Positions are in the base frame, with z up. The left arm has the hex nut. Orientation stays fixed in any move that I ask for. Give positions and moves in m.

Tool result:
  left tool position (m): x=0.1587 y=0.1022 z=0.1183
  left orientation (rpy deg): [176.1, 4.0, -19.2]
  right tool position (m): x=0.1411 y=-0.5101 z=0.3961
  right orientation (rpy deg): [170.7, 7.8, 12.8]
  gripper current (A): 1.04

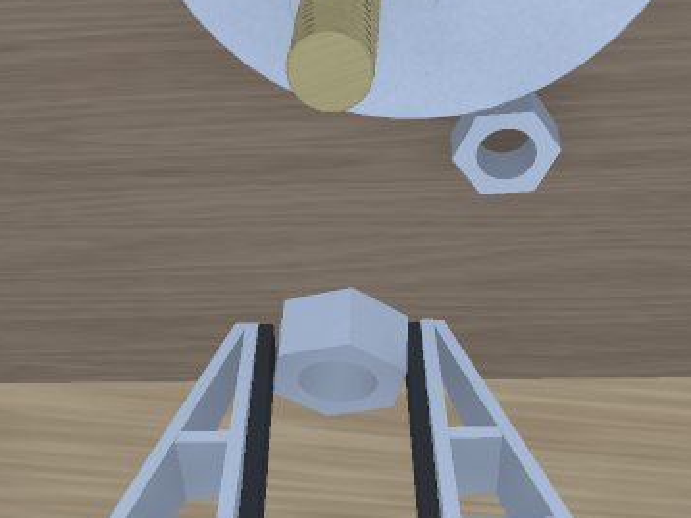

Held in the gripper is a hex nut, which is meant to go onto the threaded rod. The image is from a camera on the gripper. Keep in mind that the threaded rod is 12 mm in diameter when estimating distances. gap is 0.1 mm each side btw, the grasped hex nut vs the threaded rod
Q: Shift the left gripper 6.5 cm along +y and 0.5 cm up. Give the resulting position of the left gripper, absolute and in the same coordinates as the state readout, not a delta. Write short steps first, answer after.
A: Now at x=0.1587 y=0.1022 z=0.1183
Move by x=0.0000 y=0.0650 z=0.0050
x: 0.1587 + 0.0000 = 0.1587
y: 0.1022 + 0.0650 = 0.1672
z: 0.1183 + 0.0050 = 0.1233
Answer: x=0.1587 y=0.1672 z=0.1233
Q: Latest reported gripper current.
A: 1.04 A
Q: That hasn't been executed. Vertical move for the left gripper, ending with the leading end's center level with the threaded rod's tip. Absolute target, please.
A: x=0.1587 y=0.1022 z=0.1149
